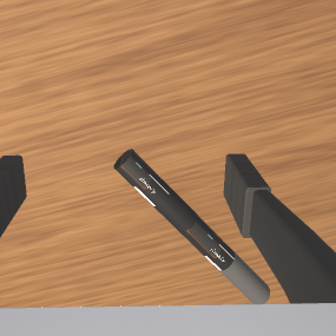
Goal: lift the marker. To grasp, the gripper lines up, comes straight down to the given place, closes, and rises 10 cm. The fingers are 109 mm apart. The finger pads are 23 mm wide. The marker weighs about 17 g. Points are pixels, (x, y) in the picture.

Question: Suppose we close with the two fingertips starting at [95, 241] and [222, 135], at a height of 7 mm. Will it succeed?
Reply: Yes
